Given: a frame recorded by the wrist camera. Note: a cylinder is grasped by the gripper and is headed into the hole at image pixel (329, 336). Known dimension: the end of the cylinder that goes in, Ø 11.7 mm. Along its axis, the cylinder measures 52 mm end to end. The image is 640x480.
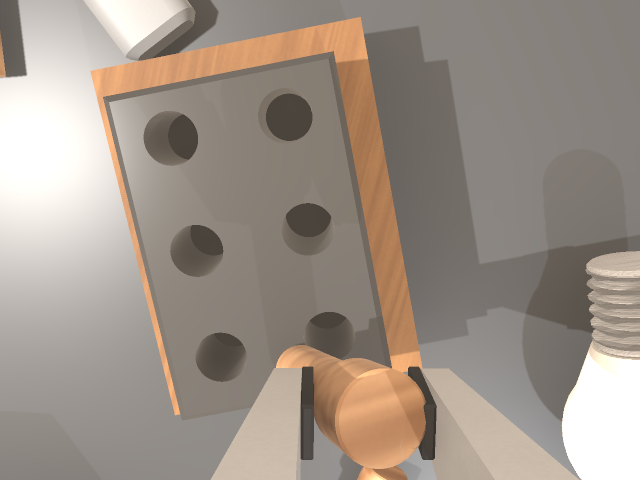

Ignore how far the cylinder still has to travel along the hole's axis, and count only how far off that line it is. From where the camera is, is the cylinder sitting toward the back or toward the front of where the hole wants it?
back
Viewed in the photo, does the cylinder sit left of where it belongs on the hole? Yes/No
Yes
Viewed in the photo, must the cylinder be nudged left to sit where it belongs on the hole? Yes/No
No
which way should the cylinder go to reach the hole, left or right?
right
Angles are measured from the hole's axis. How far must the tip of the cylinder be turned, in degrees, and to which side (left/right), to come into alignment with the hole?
16 degrees, right
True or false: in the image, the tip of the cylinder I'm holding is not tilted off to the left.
False
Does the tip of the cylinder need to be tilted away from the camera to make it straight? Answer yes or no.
no
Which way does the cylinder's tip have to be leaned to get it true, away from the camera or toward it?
Toward
